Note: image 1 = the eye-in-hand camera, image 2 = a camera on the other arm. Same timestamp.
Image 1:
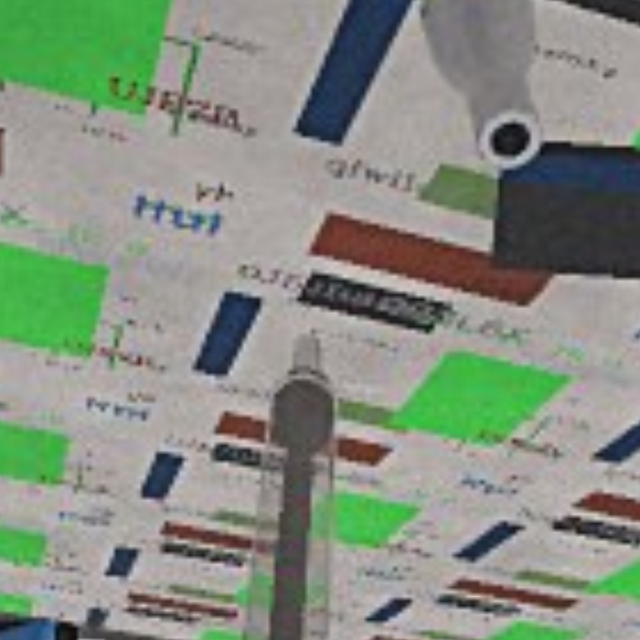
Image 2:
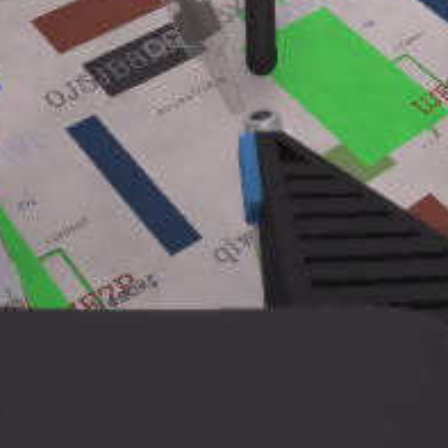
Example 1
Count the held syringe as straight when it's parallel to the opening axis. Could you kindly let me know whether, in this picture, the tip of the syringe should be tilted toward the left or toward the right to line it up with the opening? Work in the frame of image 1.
The tip should be tilted toward the left.
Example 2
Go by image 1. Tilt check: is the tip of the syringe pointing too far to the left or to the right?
right
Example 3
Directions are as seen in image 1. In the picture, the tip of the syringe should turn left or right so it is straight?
left
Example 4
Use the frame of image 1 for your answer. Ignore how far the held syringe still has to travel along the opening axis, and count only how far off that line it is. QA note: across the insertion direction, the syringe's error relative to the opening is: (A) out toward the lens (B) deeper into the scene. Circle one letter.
B
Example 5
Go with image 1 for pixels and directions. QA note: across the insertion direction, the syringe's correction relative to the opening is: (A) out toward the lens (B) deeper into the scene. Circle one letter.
A
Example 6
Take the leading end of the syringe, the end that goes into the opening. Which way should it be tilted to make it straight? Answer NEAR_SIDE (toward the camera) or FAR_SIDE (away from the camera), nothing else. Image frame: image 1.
NEAR_SIDE
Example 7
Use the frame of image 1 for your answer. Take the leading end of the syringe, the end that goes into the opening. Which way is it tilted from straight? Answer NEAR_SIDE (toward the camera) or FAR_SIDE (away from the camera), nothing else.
FAR_SIDE
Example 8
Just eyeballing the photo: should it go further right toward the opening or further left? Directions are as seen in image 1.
It should go further right.
